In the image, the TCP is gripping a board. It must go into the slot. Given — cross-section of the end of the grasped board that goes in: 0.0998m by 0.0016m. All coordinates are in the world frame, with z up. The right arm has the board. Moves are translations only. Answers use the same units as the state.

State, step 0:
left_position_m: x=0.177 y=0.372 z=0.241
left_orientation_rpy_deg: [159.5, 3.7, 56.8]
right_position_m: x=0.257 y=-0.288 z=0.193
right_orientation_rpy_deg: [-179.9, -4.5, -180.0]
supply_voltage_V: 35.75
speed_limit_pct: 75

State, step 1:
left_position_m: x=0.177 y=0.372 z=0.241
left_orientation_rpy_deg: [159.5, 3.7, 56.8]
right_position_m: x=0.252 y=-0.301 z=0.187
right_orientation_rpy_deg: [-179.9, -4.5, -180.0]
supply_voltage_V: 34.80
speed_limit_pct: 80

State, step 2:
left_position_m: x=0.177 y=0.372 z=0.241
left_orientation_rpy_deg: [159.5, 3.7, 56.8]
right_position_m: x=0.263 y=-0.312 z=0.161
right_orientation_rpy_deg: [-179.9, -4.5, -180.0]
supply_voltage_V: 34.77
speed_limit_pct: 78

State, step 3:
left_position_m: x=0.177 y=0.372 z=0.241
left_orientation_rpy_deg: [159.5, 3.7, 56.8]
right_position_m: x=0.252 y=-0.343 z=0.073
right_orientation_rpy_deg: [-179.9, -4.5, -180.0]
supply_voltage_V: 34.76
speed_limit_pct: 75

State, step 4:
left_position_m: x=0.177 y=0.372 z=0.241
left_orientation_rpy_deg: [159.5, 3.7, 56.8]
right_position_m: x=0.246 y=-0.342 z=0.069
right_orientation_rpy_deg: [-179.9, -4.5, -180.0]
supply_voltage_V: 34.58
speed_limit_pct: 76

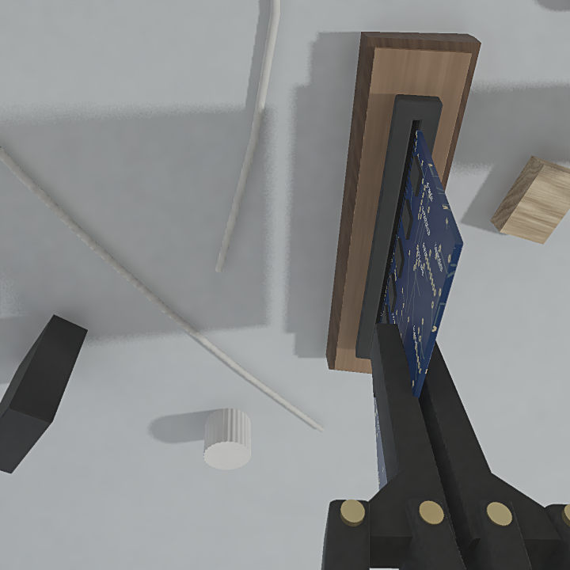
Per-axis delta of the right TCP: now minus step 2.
x=-0.017 y=-0.030 z=-0.092
